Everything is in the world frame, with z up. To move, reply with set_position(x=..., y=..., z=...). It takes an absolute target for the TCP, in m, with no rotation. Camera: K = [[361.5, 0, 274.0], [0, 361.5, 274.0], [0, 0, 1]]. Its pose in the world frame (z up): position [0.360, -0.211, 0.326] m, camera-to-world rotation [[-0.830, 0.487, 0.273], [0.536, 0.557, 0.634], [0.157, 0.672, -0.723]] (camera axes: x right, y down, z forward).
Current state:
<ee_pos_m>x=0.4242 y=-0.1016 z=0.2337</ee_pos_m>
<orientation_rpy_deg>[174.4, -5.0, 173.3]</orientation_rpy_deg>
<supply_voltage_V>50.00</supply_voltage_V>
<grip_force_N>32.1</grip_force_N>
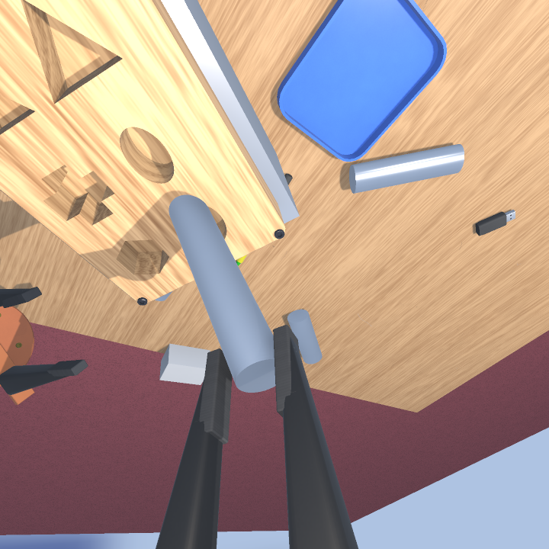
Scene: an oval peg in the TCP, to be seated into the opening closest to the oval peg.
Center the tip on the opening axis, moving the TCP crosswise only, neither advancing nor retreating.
set_position(x=0.4268, y=-0.0867, z=0.2337)
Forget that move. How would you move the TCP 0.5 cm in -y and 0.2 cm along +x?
set_position(x=0.4262, y=-0.1066, z=0.2337)
